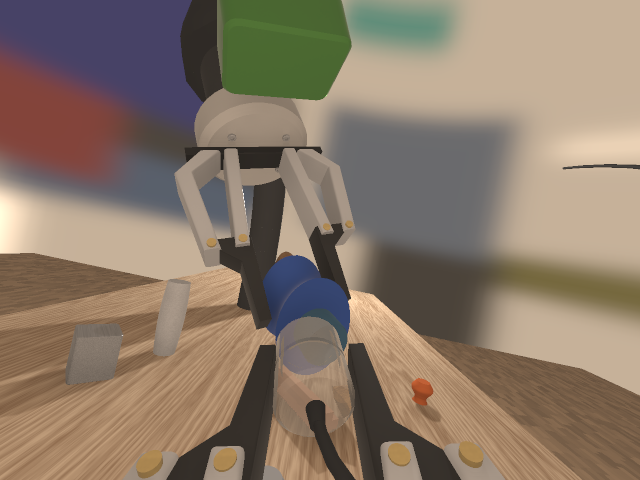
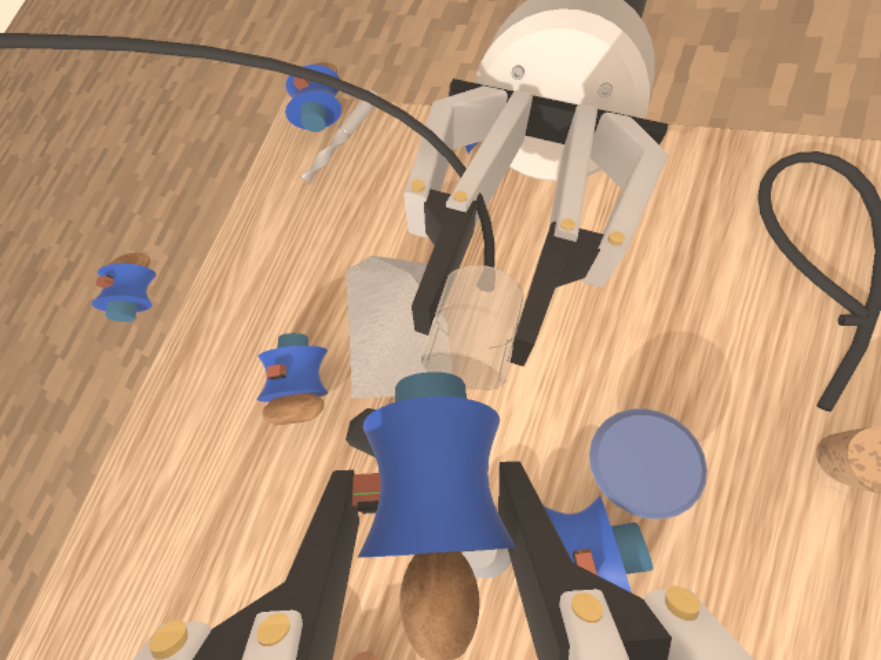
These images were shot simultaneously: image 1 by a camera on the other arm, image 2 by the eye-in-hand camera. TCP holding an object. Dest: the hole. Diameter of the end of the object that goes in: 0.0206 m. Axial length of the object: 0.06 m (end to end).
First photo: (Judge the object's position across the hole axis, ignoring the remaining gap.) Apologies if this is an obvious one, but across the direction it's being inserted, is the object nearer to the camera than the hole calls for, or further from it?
further
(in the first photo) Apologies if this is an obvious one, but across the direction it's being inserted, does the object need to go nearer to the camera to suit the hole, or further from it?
nearer
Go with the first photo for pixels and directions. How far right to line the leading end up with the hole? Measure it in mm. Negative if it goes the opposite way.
-7.6
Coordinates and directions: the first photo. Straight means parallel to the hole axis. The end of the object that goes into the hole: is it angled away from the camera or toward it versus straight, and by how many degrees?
Away from the camera, 6°
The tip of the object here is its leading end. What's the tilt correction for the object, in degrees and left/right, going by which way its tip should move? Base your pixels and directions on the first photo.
18° left
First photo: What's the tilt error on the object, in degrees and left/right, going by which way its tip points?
18° right
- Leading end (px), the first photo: (327, 345)
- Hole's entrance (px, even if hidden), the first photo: (308, 344)
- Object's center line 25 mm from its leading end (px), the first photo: (304, 315)
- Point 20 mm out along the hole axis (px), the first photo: (305, 318)
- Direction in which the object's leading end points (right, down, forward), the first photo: [0.42, 0.28, -0.86]
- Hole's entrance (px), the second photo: (462, 372)
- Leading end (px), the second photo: (430, 385)
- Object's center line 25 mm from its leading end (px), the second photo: (434, 475)
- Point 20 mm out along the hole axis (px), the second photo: (443, 441)
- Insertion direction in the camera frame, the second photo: [0.27, -0.86, 0.44]
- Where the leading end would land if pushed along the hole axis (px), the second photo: (434, 371)
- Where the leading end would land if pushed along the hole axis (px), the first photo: (328, 352)
